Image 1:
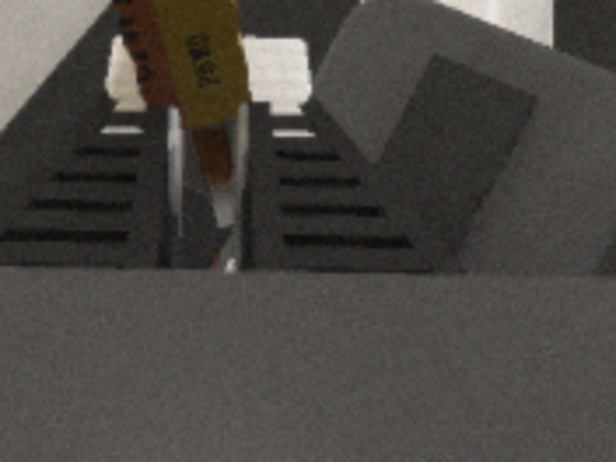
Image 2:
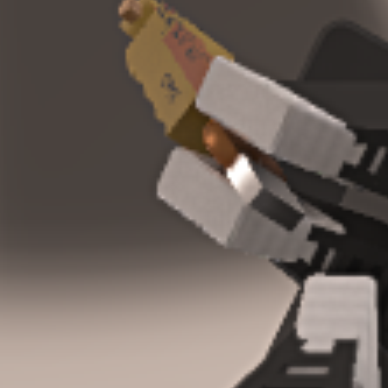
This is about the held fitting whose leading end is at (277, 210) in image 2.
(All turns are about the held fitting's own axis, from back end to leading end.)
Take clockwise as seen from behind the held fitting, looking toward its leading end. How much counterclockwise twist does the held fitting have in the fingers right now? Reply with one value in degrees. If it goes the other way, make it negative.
10

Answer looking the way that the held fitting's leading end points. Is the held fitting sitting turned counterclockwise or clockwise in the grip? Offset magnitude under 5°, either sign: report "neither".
Counterclockwise

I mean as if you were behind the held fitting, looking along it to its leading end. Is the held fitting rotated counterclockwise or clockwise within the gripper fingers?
Counterclockwise
